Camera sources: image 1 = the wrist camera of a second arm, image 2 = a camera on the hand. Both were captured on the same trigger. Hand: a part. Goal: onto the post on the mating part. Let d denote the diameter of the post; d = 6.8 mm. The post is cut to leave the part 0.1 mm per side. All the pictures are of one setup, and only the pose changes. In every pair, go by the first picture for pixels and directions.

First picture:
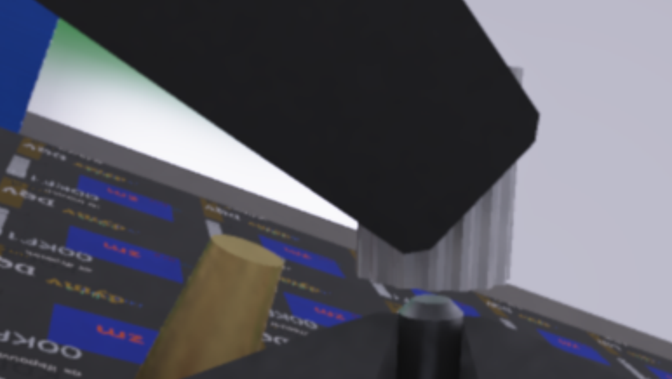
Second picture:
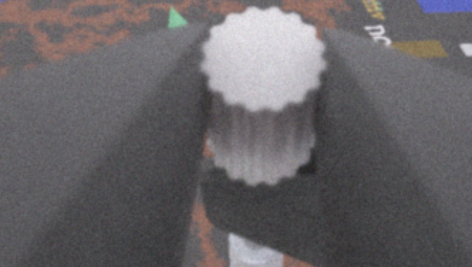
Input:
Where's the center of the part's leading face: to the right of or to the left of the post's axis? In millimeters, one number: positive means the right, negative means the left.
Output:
0.1
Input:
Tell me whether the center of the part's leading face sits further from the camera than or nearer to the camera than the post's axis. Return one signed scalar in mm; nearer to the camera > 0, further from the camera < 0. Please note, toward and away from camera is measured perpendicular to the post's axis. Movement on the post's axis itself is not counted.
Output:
0.0
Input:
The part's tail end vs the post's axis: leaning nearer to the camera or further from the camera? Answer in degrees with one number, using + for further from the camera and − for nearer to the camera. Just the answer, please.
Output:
0.3
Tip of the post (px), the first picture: (431, 299)
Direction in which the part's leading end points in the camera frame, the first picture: [-0.07, 0.98, 0.21]

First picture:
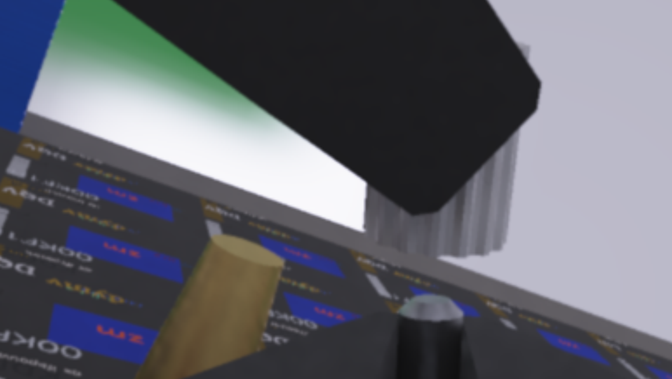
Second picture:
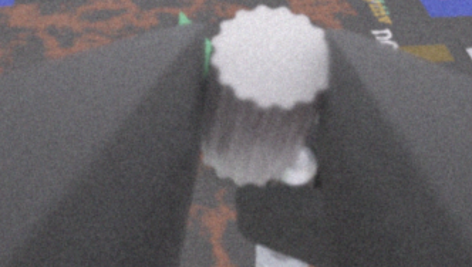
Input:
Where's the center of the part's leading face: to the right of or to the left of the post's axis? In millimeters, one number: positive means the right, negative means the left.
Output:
0.0
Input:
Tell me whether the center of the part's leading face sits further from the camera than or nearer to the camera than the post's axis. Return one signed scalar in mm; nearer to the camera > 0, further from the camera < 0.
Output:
-7.2
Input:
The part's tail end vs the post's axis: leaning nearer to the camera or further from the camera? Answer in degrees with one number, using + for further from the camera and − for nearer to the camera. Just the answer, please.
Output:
-7.1
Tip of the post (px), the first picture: (431, 299)
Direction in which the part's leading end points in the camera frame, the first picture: [-0.12, 0.94, 0.33]

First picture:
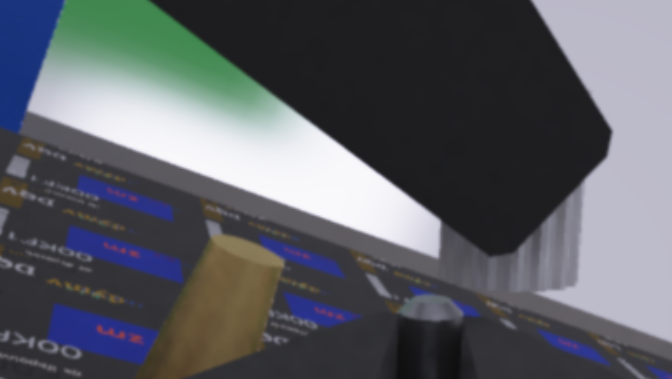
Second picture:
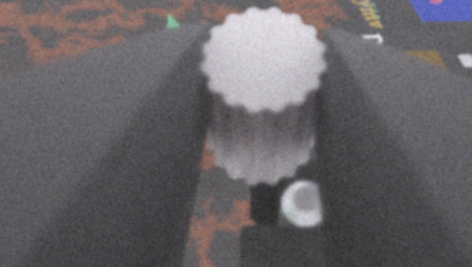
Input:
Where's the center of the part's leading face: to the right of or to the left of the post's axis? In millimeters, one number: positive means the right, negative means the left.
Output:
8.2
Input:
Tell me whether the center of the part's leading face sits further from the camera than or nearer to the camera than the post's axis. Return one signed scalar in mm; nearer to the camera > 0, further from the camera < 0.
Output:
-8.5
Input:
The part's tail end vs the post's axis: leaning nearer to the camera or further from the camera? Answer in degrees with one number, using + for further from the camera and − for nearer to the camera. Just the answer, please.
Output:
1.8
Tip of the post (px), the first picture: (431, 299)
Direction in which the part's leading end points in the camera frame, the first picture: [-0.06, 0.98, 0.19]

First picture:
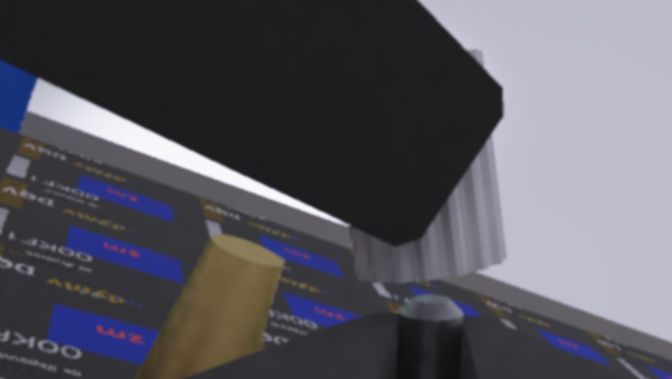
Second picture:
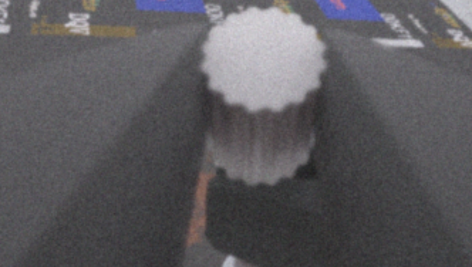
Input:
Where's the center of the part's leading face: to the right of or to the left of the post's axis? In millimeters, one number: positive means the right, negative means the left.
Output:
-0.1
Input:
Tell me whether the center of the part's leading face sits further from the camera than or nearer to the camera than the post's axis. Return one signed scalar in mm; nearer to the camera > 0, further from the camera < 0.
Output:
-1.7
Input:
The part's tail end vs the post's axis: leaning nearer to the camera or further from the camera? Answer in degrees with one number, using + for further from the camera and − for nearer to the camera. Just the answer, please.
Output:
2.2
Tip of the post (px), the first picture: (431, 299)
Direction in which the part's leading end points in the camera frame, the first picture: [0.11, 0.97, 0.20]

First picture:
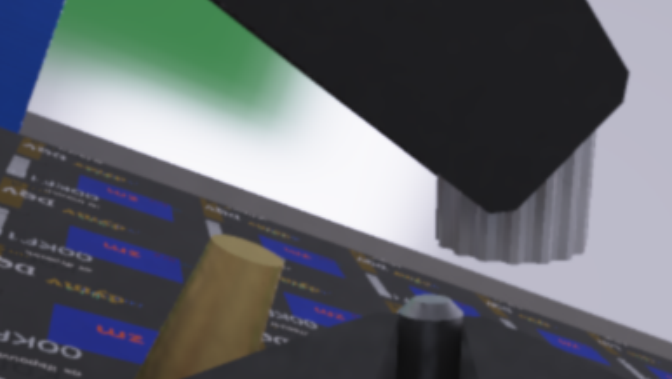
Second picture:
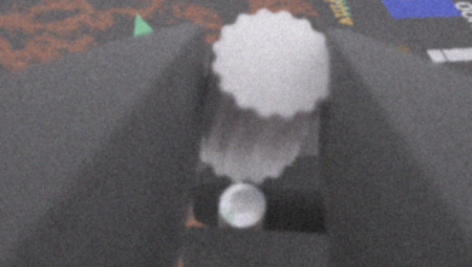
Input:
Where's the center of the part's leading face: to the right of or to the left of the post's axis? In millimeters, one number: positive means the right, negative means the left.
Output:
8.0
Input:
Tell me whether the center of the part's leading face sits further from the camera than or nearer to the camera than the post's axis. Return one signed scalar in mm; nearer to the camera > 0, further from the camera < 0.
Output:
-1.3
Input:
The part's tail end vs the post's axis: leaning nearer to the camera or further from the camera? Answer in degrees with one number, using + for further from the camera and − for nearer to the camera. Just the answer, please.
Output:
-6.8
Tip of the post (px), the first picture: (431, 299)
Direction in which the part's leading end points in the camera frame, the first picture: [-0.06, 0.94, 0.33]

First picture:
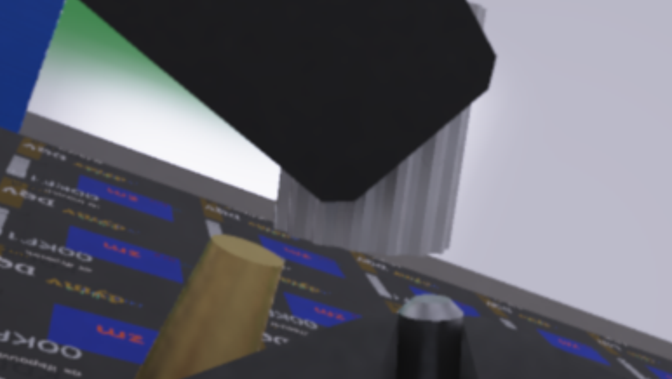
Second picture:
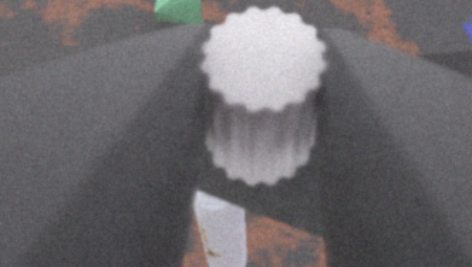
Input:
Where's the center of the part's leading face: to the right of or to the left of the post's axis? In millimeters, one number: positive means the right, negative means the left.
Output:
-6.9
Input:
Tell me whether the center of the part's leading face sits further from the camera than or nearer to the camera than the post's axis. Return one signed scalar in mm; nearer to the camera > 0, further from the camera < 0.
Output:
10.1
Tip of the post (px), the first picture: (431, 299)
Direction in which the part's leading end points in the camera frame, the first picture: [-0.17, 0.96, 0.21]
